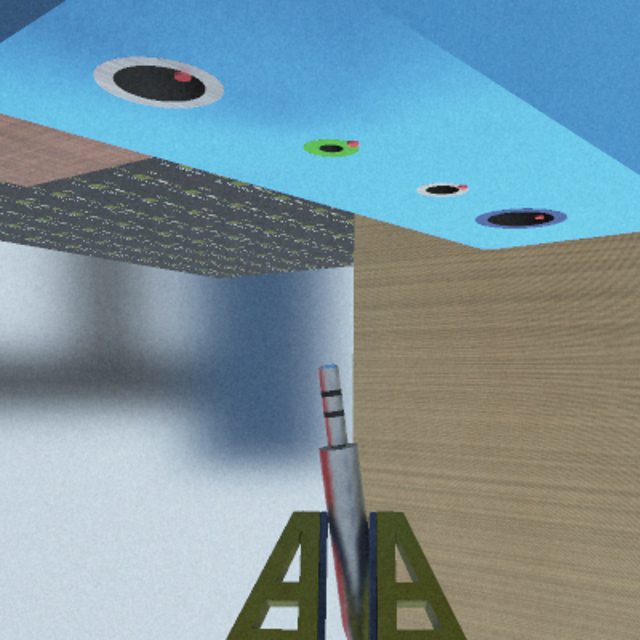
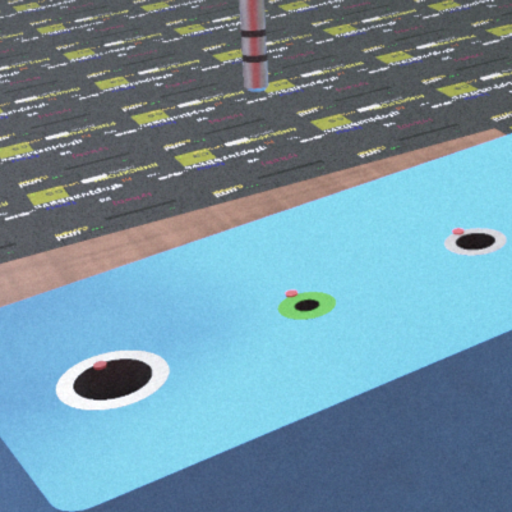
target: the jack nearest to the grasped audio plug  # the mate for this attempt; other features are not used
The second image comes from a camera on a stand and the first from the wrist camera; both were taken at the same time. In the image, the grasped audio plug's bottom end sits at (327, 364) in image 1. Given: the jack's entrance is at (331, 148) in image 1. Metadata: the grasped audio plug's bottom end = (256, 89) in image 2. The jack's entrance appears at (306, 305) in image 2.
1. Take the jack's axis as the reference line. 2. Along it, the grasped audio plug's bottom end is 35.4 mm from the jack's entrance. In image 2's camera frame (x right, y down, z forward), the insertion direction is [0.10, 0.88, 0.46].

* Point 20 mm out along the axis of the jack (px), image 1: (330, 273)
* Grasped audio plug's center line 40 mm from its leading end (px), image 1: (356, 588)
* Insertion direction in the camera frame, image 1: [0.01, -0.99, -0.15]
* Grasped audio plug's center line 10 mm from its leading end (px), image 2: (252, 19)
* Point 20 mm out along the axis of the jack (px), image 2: (291, 187)
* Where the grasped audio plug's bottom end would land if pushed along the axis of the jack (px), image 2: (287, 307)
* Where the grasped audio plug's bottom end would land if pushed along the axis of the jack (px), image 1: (328, 142)
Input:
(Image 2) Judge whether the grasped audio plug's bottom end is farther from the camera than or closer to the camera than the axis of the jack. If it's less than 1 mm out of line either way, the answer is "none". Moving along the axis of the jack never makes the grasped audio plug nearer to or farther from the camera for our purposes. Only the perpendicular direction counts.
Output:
none
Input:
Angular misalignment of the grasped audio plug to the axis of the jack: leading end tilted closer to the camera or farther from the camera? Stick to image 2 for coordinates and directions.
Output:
Closer
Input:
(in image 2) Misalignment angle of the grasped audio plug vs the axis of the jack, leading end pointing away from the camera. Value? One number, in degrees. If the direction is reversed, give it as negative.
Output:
-6
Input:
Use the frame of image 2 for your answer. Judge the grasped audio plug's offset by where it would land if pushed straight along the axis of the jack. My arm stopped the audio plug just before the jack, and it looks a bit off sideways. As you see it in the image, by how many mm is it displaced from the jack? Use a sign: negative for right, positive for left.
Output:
+3.1 mm
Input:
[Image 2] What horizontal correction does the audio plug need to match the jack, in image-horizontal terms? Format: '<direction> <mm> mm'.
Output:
right 3.1 mm
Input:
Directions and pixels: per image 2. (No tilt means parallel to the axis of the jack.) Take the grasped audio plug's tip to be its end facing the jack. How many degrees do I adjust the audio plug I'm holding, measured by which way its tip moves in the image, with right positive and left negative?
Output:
5°
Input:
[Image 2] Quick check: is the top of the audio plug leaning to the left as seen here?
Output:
No.
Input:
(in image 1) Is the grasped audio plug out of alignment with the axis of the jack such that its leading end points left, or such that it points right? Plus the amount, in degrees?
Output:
Left, 8°
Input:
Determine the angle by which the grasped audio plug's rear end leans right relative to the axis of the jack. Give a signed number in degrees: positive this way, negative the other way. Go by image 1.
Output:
8
